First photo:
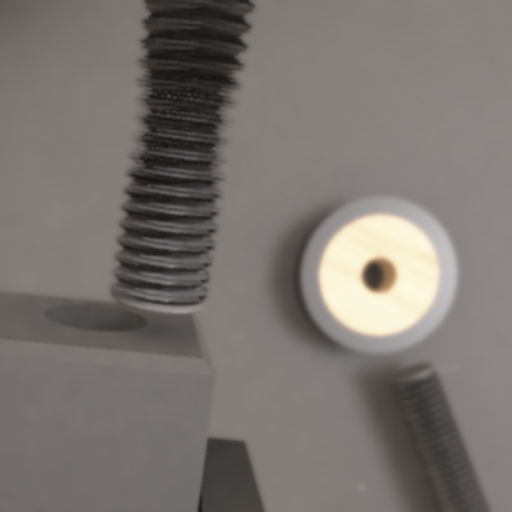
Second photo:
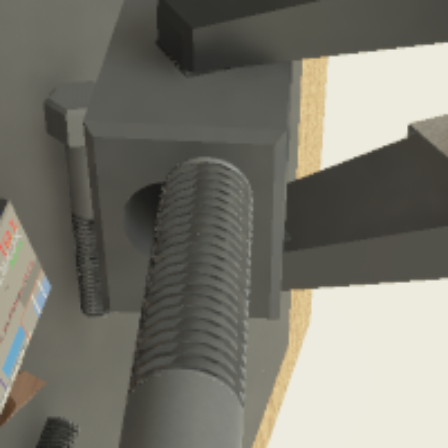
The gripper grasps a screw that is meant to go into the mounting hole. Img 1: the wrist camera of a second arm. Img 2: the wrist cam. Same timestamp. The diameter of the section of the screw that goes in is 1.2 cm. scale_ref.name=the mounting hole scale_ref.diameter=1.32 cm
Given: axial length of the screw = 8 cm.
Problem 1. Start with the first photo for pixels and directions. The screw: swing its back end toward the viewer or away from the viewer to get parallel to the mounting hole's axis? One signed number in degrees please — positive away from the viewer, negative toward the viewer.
+2
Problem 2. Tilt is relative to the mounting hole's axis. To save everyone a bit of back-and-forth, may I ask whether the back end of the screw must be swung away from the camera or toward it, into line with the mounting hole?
Away
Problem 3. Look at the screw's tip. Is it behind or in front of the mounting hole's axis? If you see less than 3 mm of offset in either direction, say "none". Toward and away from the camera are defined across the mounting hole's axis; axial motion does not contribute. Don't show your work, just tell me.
In front
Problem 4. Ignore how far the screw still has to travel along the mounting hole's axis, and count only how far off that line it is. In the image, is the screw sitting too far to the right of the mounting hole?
Yes
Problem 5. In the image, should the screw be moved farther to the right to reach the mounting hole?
No
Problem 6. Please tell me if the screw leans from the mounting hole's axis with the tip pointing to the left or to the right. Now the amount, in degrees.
2° left
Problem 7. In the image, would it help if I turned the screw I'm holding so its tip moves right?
Yes
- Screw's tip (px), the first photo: (157, 301)
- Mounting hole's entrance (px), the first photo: (96, 317)
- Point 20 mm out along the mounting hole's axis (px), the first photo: (109, 156)
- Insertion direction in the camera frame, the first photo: [-0.10, 0.96, 0.27]
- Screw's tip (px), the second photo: (207, 195)
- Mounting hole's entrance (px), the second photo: (171, 224)
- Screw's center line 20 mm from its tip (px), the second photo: (197, 289)
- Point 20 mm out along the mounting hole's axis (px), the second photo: (153, 318)
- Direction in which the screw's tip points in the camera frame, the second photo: [0.01, -0.66, 0.75]
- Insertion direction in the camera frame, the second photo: [0.04, -0.68, 0.73]
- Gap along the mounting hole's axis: 4 mm
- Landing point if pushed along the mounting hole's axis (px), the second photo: (209, 178)
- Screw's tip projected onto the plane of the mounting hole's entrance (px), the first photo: (154, 333)
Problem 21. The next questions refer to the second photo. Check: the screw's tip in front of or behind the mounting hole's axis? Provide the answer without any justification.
In front
